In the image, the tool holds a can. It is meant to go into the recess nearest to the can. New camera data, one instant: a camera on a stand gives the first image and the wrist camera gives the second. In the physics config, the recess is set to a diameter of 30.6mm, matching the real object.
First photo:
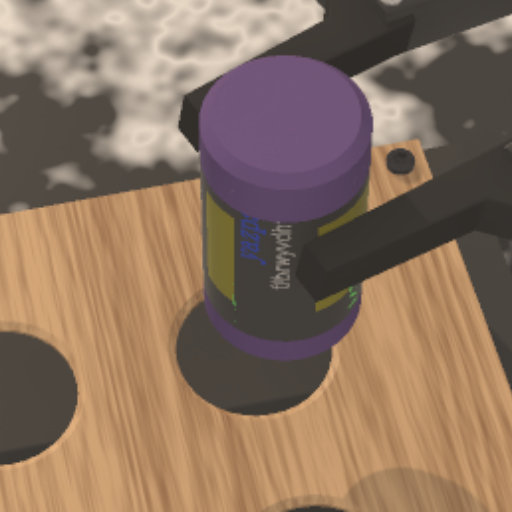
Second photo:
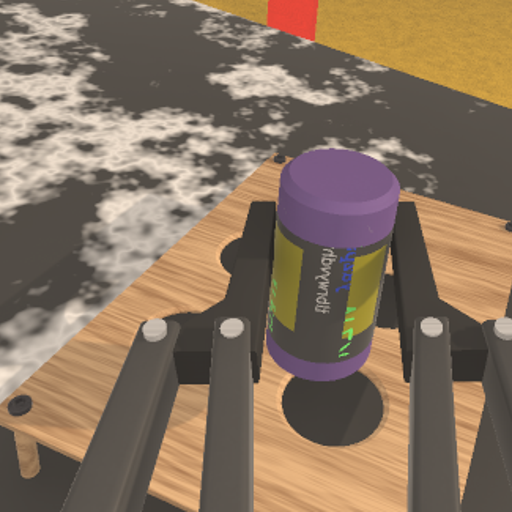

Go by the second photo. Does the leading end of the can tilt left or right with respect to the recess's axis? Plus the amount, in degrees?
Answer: 0°

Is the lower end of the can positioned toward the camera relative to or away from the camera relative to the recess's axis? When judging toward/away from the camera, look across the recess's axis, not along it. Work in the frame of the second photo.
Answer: toward

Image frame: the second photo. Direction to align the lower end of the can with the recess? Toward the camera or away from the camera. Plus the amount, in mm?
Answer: away, 2.2 mm

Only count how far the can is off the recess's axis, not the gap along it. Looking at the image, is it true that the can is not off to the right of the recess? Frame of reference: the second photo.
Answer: Yes

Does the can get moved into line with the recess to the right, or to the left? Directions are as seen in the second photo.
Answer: right
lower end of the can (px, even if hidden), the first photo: [282, 300]
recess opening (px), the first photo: [253, 345]
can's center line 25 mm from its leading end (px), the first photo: [283, 220]
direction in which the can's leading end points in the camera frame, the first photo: [0.05, 0.66, 0.75]
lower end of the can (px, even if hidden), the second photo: [318, 344]
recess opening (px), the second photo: [333, 399]
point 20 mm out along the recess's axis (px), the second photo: [340, 349]
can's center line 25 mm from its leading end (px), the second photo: [327, 273]
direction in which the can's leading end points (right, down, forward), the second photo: [-0.13, 0.89, 0.45]
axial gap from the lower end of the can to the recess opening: 22.9 mm
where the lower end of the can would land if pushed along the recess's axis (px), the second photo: [310, 402]
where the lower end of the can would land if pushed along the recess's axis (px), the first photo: [280, 365]
